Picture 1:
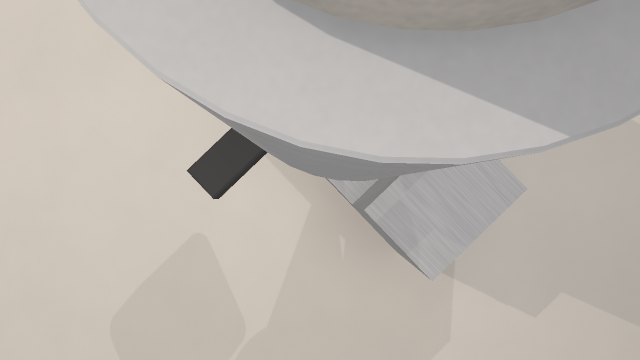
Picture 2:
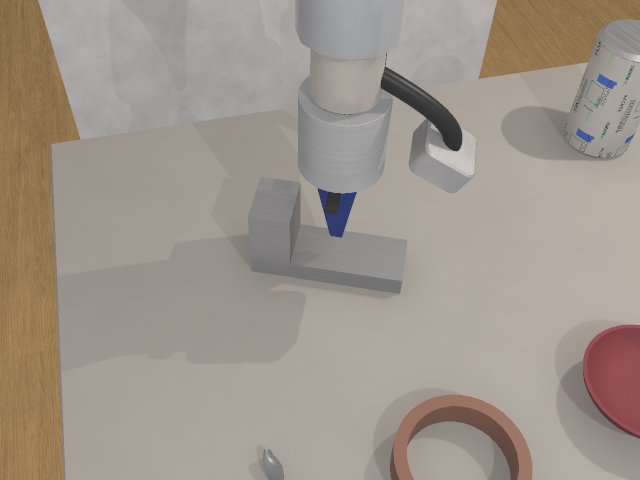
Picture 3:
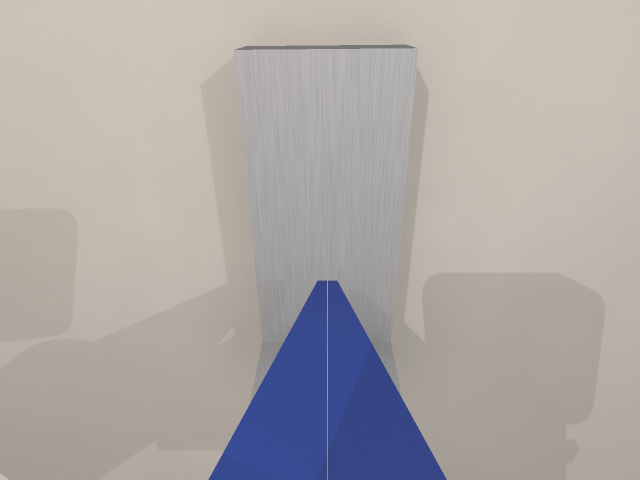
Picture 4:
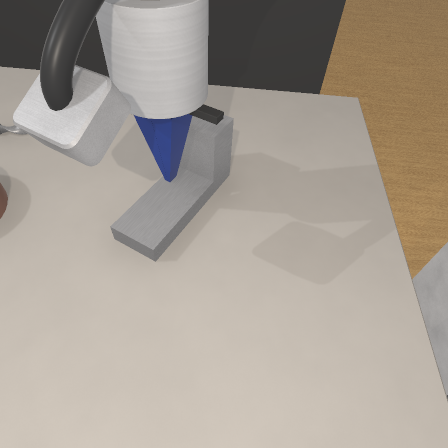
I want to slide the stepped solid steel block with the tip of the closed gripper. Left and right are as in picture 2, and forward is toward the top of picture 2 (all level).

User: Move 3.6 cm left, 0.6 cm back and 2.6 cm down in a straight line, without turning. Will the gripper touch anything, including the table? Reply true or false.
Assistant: true
